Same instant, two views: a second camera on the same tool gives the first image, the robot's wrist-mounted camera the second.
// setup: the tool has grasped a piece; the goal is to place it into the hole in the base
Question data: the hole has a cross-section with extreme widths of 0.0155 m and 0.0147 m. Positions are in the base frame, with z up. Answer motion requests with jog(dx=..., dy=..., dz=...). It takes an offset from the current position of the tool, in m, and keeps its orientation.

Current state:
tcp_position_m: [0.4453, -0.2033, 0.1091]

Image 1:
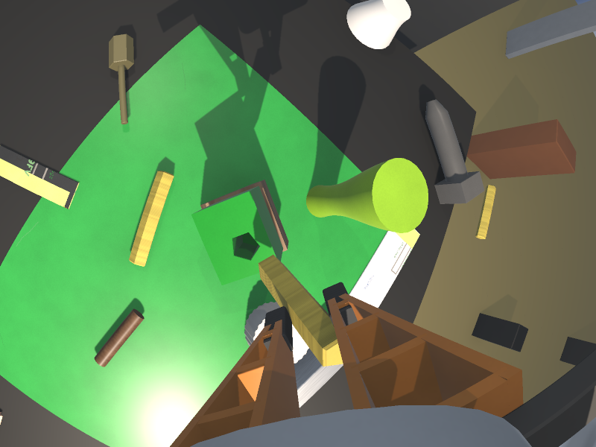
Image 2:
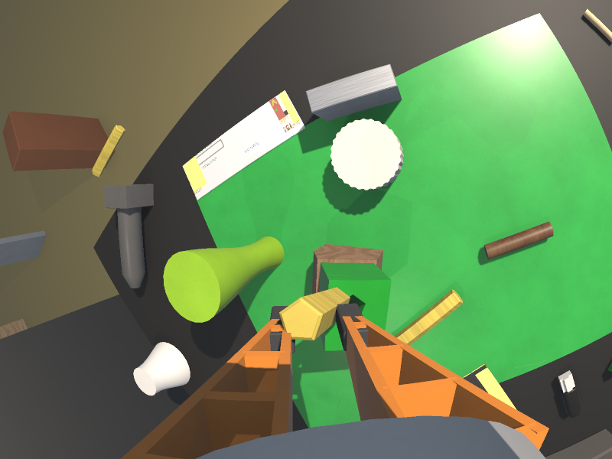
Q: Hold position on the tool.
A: jog(dx=0.0000, dy=0.0000, dz=0.0000)
